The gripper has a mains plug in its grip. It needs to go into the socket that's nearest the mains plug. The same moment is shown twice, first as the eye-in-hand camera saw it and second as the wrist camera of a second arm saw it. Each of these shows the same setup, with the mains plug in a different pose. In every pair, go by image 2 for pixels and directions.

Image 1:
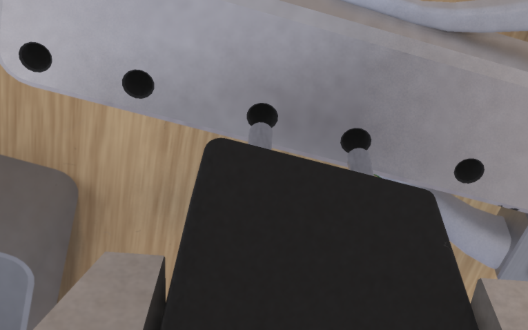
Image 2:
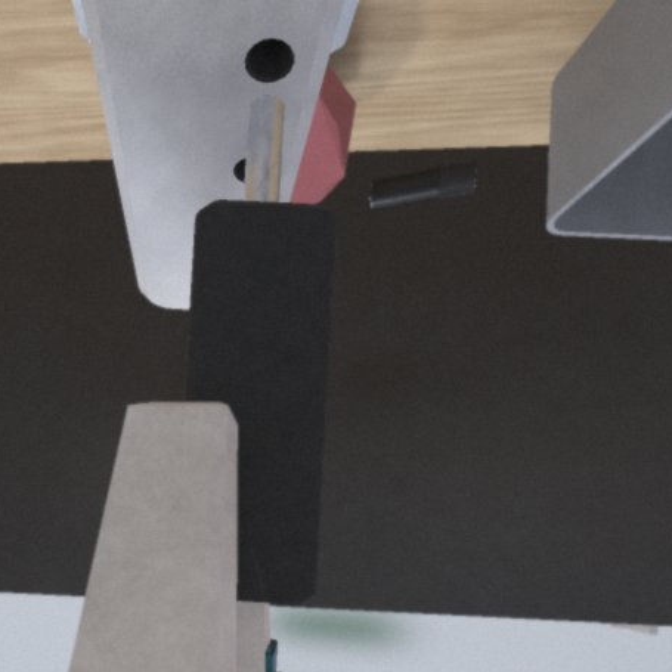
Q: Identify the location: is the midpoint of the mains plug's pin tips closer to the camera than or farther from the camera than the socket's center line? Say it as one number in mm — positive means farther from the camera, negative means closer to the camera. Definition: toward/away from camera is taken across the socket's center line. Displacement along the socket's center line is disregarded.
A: 0.0
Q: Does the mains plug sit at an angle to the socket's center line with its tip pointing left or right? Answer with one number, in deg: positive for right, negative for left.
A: 0
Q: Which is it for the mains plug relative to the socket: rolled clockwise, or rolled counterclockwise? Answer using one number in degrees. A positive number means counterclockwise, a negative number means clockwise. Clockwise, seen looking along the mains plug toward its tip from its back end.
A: 0
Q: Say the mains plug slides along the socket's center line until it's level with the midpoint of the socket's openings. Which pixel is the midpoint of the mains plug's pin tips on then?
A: (260, 123)

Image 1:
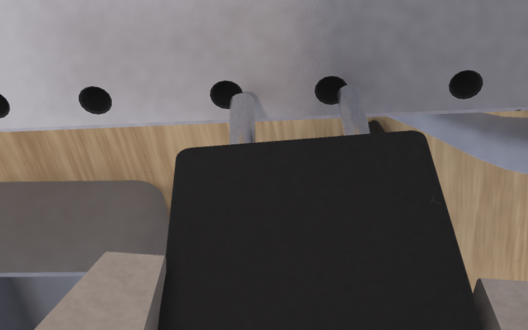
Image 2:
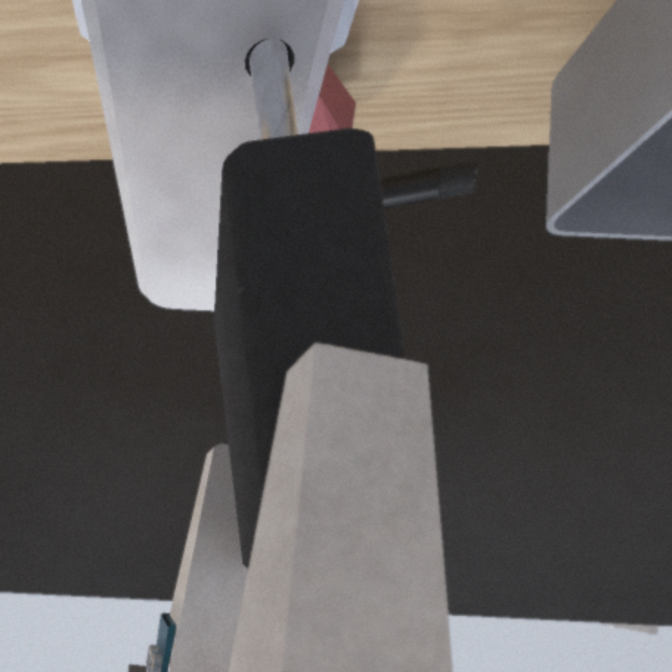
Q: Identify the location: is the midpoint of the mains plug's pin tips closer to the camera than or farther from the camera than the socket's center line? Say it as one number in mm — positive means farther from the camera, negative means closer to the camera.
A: -3.1
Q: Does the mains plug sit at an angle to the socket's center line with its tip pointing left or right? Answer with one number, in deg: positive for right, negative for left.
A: -10
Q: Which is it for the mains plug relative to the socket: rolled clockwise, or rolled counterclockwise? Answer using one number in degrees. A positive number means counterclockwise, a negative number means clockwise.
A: 1
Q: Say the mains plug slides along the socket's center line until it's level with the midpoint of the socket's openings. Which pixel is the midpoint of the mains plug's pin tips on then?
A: (259, 105)
